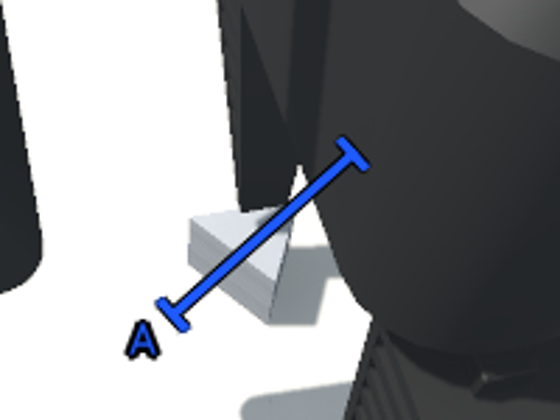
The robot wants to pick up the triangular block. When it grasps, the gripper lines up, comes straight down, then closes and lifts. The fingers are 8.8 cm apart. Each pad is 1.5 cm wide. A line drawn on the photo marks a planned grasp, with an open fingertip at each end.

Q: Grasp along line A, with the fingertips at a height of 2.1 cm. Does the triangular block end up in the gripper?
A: Yes.
